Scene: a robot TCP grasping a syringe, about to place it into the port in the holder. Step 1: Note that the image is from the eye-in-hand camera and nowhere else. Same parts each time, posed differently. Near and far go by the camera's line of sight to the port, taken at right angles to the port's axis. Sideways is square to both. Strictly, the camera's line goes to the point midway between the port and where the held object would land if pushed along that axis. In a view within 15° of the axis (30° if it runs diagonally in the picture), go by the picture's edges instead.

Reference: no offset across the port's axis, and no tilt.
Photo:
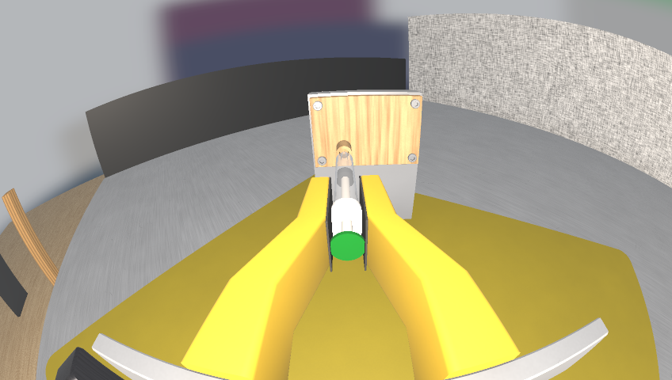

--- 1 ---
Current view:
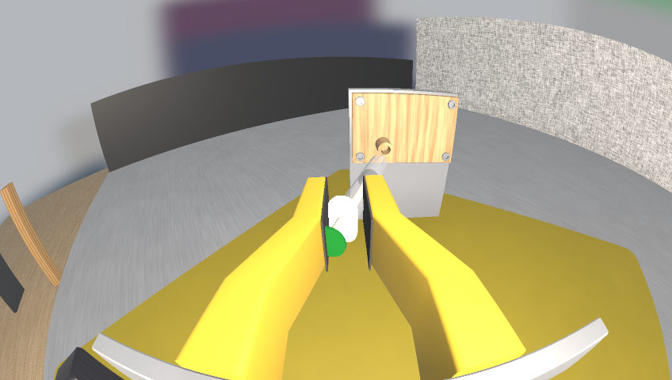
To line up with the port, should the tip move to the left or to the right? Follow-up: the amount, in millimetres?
Right, 4.4 mm

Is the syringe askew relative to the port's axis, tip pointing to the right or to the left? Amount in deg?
Right, 18 degrees

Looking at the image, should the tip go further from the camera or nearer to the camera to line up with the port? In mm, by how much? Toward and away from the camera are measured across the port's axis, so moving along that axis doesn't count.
Nearer, 1.7 mm

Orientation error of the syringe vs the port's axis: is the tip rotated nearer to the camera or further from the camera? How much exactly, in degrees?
Further, 10 degrees

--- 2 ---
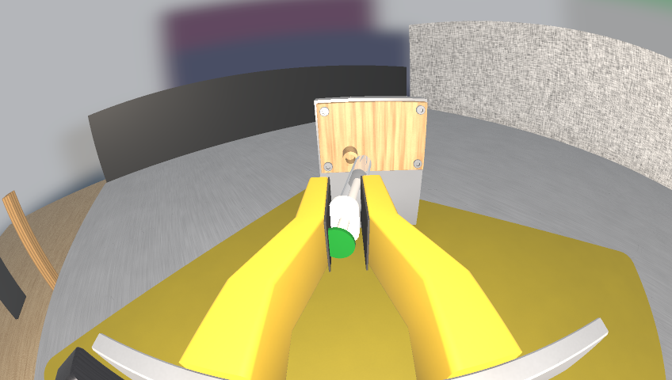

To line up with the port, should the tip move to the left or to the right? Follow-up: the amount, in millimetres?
Left, 9.8 mm

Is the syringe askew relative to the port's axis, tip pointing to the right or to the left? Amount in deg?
Right, 11 degrees

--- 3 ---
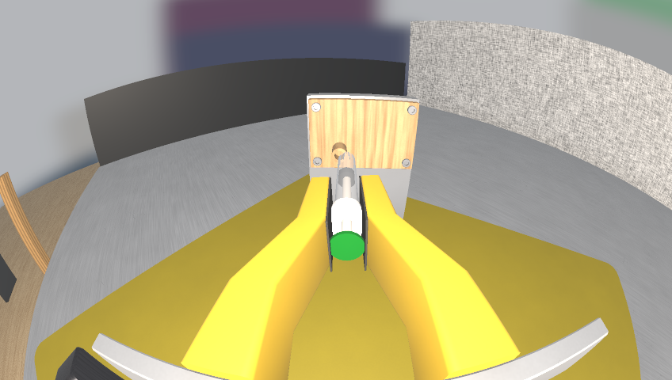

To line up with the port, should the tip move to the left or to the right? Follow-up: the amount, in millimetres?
Left, 4.9 mm

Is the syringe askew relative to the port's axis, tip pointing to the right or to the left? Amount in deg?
Right, 1 degree

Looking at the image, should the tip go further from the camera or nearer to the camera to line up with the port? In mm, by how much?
Further, 2.1 mm

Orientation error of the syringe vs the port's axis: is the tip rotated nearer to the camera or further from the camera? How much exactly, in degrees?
0 degrees

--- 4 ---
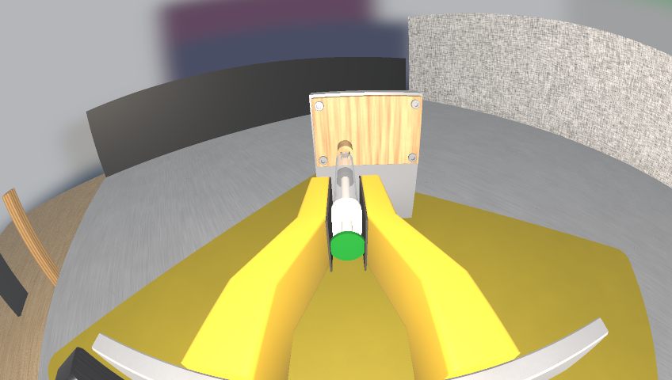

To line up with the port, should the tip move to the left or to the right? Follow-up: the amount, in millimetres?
Right, 0.8 mm

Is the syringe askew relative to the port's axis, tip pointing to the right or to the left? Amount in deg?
0 degrees

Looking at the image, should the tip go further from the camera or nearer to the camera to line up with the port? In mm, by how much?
Further, 0.7 mm

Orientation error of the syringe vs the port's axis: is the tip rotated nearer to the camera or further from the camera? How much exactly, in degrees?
0 degrees

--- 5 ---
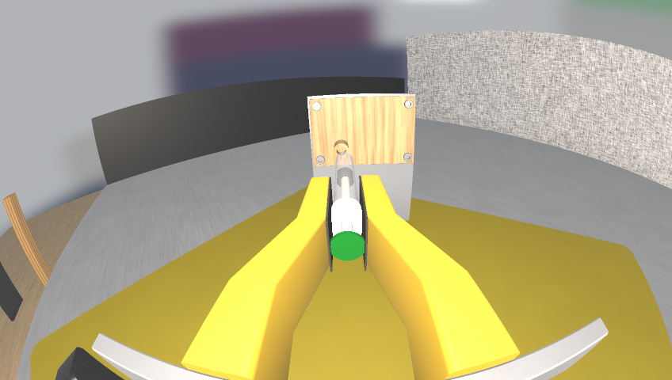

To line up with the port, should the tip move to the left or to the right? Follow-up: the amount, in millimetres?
Left, 1.9 mm

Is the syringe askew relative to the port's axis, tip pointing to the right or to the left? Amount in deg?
0 degrees

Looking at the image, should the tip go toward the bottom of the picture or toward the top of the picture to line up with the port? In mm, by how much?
0.0 mm

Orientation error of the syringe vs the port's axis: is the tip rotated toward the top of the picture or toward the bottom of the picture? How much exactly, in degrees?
Up, 5 degrees

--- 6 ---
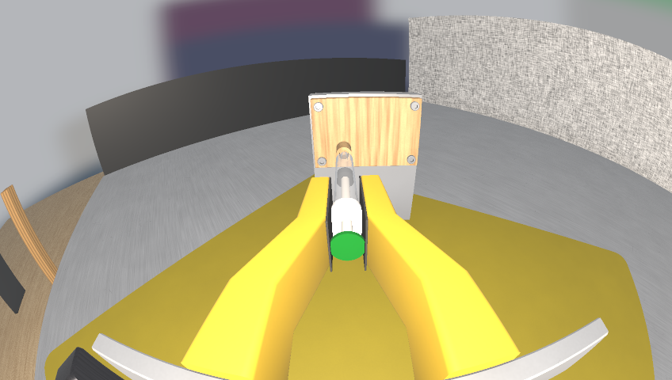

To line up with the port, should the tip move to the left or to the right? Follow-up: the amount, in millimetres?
Left, 0.1 mm

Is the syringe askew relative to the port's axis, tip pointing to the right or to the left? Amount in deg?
0 degrees

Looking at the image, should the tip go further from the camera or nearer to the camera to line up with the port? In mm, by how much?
Further, 1.3 mm

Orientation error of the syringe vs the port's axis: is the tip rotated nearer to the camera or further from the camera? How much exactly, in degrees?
0 degrees

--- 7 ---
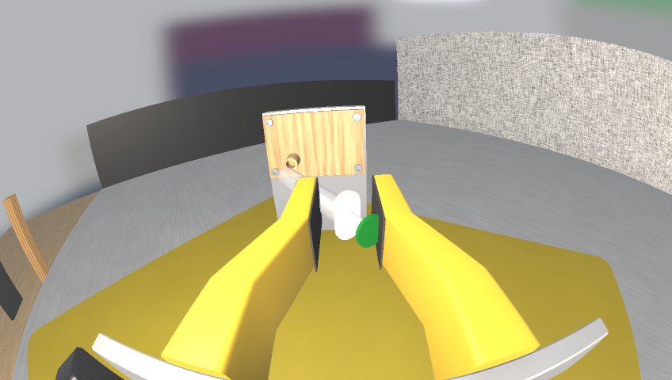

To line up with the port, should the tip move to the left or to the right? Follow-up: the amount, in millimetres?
Right, 1.6 mm

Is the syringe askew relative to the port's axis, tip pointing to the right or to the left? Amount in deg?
Left, 34 degrees

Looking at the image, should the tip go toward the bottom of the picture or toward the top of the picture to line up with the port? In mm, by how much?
Down, 2.8 mm

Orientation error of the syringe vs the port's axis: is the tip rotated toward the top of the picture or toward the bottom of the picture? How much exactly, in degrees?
Down, 3 degrees
